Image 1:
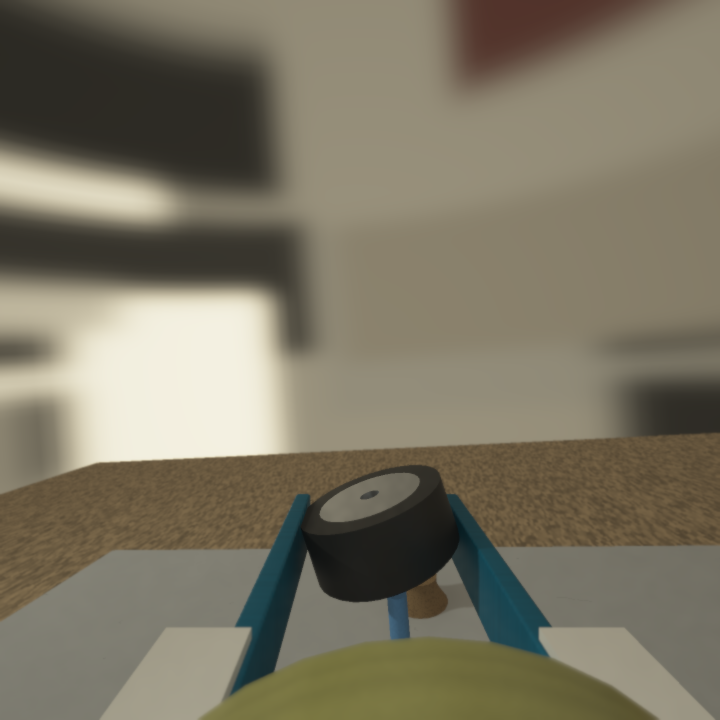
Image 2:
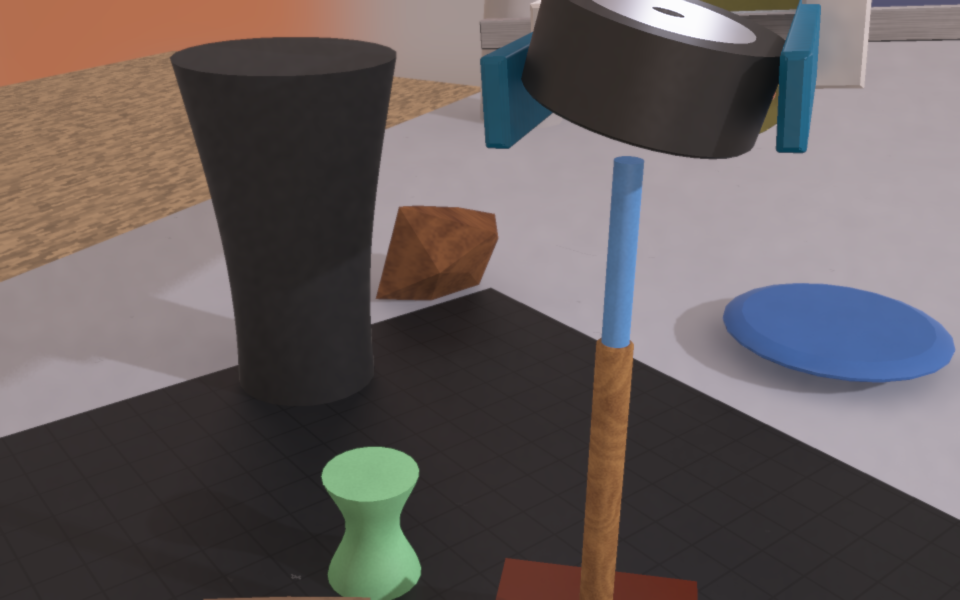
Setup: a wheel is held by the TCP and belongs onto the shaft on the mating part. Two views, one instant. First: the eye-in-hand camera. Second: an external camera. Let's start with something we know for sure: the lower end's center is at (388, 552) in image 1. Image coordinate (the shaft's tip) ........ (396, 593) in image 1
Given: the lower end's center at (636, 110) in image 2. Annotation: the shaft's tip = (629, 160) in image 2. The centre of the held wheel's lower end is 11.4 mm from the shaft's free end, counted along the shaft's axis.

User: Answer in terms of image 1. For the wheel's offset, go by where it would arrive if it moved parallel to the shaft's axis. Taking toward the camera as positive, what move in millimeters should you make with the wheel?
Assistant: 3.5 mm

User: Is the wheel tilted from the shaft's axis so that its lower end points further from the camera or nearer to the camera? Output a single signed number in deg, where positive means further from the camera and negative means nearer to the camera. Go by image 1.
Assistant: 0

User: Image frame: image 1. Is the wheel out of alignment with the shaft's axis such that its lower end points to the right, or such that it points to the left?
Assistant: right

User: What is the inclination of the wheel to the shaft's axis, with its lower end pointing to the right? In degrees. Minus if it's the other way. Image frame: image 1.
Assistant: +14

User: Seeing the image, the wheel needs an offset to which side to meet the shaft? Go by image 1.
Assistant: The right

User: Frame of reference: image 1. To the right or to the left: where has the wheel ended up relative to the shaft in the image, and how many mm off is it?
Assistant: To the left, 1.5 mm
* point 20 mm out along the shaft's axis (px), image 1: (391, 531)
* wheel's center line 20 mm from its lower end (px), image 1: (369, 495)
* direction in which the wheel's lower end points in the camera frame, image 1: [0.32, 0.95, -0.02]
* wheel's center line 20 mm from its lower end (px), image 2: (668, 12)
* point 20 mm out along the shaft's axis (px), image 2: (636, 64)
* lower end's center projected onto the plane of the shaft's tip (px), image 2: (632, 165)
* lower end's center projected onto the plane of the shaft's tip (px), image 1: (391, 586)
